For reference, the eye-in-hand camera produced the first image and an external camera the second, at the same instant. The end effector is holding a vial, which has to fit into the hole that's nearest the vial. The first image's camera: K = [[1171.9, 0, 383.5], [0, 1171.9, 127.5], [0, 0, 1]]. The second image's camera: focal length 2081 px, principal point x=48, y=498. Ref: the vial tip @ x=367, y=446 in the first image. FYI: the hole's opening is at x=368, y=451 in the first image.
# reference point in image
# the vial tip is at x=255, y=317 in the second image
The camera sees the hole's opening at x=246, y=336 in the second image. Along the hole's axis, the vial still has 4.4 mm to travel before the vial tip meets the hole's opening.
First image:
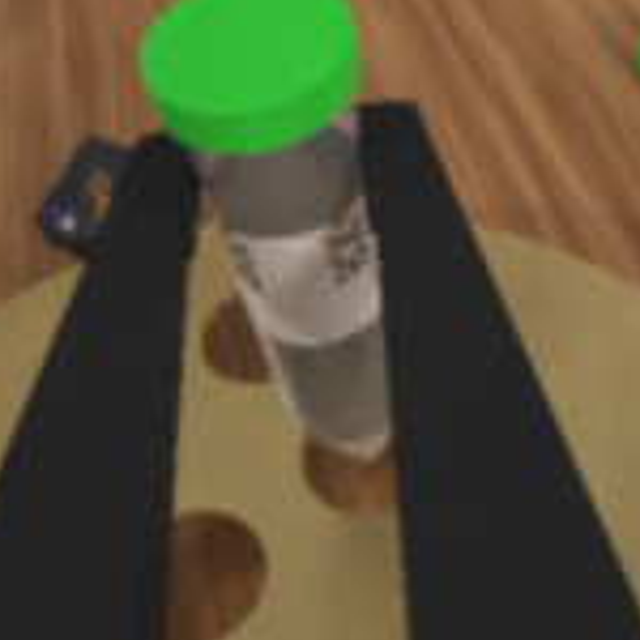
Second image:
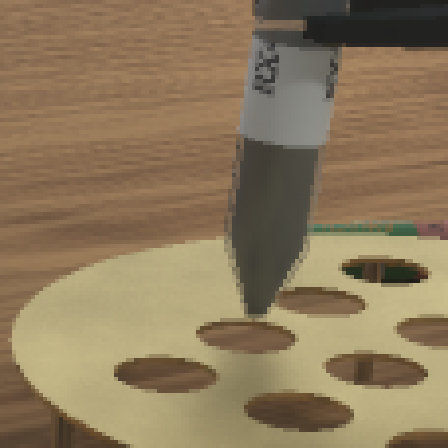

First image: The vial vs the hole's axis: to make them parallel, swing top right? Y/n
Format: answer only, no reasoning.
Yes

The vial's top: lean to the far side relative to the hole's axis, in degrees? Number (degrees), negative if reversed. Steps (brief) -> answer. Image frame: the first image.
Lower end at x=367, y=446
50 mm back along its center line: x=309, y=253
If it were straight, that would be at x=319, y=234
The difference has a component of 16.2 px to the near side
At about 5.32 px/mm, that's 16.2 / 5.32 = 3.0 mm
Its top leans asin(3.0 / 50) = 3° that way, so its lower end points to the far side
Final answer: -3

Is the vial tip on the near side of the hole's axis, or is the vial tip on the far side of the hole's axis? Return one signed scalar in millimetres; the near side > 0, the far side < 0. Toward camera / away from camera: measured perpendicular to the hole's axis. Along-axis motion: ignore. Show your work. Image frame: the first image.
The first image: lower end at x=367, y=446, hole at x=368, y=451
The second image: lower end at x=255, y=317, hole at x=246, y=336
Let g be the gap along the axis, d the offset away from the first image's camera, and s the offset to the right in the first image
s ≈ -0.1 mm
In the first image it looks 0.9 mm out along the axis: 0.57 g + 0.82 d = 0.9
In the second image it looks 4.5 mm out along the axis: 0.95 g - 0.18 d + 0.27 s = 4.5
Solving: g = 4.4 mm, d = -2.0 mm
Final answer: 2.0
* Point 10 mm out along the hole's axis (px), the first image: x=361, y=416
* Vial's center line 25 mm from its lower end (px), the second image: x=270, y=214
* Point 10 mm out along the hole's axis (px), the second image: x=249, y=295
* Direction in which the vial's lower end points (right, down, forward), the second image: [-0.10, 0.91, 0.40]
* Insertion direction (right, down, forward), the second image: [-0.03, 0.91, 0.40]
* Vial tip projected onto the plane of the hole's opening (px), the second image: x=253, y=335
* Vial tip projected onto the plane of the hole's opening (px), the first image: x=370, y=461

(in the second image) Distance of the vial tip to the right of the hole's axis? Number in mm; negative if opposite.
1.6

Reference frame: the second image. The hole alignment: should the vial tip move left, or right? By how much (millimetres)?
1.6 mm left
